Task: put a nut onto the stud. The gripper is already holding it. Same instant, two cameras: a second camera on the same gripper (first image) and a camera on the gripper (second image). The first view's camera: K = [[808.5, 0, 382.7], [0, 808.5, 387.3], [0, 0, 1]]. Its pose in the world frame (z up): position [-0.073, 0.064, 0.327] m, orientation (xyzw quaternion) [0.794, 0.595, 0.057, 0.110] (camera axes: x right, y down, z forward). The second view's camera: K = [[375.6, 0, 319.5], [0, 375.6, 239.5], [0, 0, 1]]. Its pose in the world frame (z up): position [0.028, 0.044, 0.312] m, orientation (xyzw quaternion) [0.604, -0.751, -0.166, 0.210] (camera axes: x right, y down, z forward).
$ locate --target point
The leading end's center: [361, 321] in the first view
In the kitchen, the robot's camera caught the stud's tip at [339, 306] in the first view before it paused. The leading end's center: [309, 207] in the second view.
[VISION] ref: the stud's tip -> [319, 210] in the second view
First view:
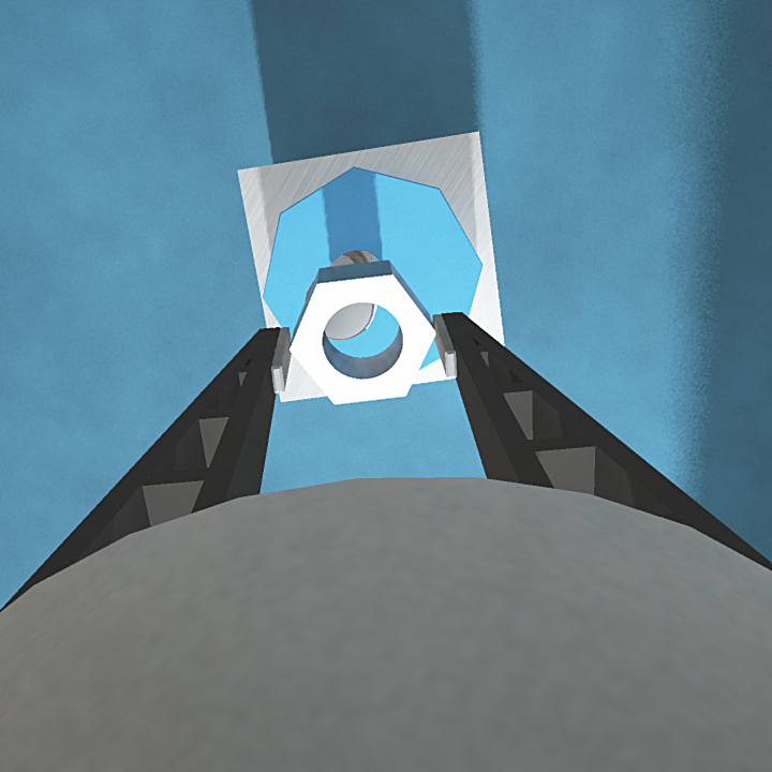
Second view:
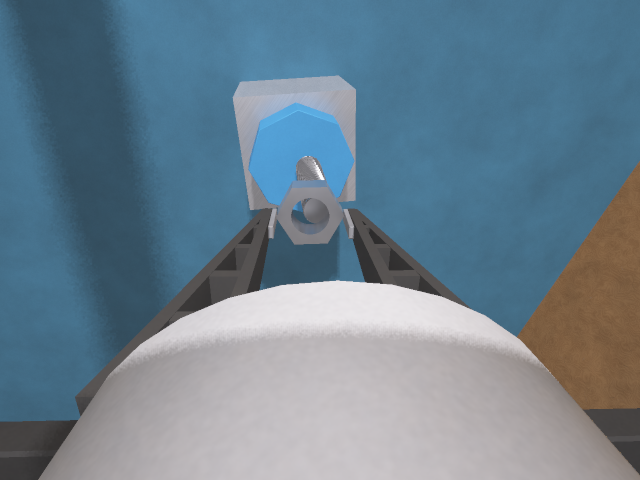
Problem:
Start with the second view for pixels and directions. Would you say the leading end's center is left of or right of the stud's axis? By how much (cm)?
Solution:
Left, 0.4 cm
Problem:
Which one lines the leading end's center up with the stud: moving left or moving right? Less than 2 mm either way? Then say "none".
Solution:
Right
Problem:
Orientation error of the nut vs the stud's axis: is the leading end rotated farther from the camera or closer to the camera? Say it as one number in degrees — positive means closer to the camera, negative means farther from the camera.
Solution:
-9
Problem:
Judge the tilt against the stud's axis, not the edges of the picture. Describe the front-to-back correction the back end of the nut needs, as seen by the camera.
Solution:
Leaning away from the camera
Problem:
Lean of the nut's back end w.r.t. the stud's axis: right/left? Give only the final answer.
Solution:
Left
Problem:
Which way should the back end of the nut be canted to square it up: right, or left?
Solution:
It should be canted right.
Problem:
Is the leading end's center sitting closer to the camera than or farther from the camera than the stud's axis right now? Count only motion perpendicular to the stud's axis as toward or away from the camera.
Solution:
Closer
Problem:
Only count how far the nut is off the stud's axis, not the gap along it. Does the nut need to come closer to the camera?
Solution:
No.
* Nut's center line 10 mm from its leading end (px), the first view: [362, 335]
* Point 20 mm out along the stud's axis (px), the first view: [329, 321]
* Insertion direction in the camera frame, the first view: [0.04, -0.24, 0.97]
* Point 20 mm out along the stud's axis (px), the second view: [324, 230]
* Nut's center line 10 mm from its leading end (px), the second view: [310, 214]
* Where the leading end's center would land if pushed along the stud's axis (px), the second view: [309, 204]
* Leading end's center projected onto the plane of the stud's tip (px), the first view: [362, 318]
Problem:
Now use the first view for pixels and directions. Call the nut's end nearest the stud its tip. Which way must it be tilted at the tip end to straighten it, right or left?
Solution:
right
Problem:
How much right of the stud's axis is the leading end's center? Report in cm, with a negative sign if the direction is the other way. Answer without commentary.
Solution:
0.5
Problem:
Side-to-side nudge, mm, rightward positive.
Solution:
-5 mm
